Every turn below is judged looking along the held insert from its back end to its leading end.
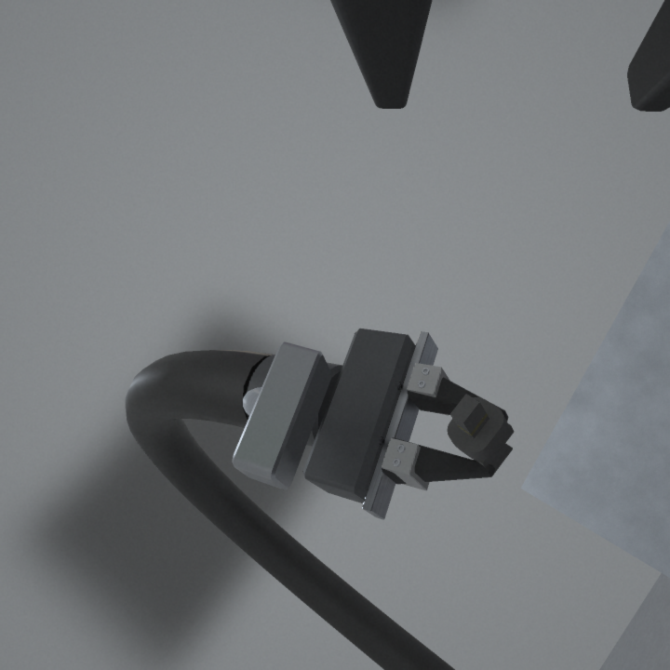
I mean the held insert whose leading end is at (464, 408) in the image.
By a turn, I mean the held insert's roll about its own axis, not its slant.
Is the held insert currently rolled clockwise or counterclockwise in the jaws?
Counterclockwise
